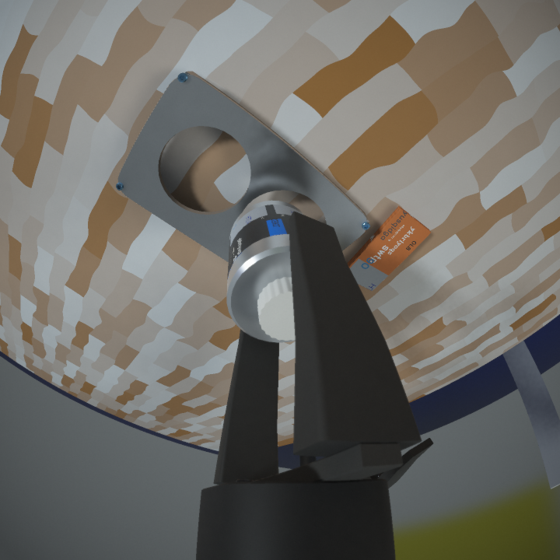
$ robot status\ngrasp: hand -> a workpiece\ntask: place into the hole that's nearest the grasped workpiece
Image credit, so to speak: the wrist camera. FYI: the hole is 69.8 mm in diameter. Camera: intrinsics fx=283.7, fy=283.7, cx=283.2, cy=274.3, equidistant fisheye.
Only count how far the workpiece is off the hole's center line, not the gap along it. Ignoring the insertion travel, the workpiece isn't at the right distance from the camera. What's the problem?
It's too close to the camera.

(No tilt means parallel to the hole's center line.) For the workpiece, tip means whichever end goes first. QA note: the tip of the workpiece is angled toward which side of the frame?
Left

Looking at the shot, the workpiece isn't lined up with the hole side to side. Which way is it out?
Left

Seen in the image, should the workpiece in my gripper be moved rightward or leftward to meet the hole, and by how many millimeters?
Rightward, 8.3 mm

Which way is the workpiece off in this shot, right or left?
It's off to the left.

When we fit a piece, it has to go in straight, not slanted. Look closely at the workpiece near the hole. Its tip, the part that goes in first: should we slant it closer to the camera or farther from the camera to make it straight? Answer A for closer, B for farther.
A

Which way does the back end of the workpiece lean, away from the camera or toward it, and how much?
Toward the camera, 10 degrees.

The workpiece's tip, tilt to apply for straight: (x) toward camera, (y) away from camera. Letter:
x
